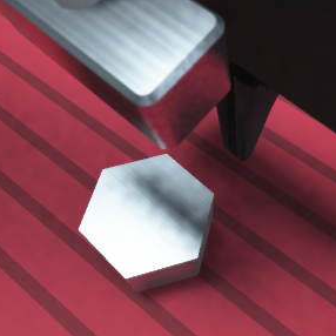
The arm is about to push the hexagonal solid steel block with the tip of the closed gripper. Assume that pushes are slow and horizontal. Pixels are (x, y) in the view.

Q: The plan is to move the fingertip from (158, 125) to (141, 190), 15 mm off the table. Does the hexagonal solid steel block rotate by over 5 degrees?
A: Yes.
